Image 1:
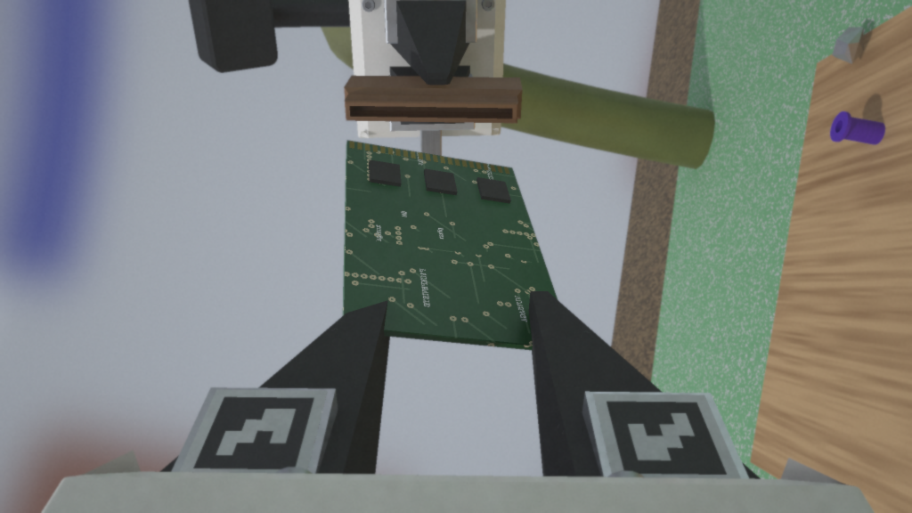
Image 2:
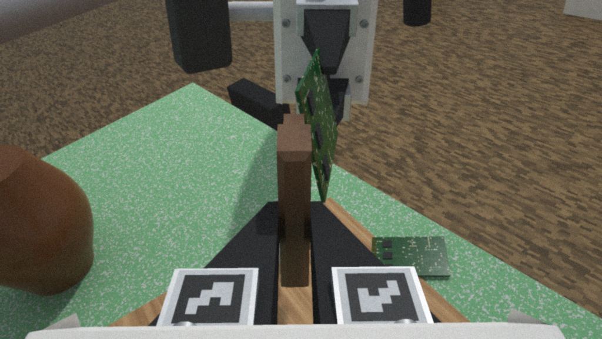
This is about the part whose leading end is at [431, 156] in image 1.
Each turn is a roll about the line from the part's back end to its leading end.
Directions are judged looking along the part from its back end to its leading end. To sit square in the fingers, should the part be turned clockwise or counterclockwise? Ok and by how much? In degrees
counterclockwise, 14°
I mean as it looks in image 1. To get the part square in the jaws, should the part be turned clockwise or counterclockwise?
counterclockwise
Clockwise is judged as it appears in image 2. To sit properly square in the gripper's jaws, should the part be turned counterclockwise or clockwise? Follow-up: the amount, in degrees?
clockwise, 14°
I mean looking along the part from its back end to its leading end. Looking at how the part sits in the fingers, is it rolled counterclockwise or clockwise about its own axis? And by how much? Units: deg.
clockwise, 14°
